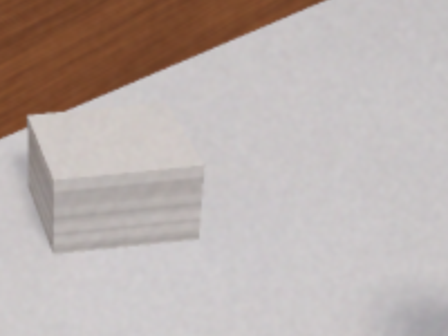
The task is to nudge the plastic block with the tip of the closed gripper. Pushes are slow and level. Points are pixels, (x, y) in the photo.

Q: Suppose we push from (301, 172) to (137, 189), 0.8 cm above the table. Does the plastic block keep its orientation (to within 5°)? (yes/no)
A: yes
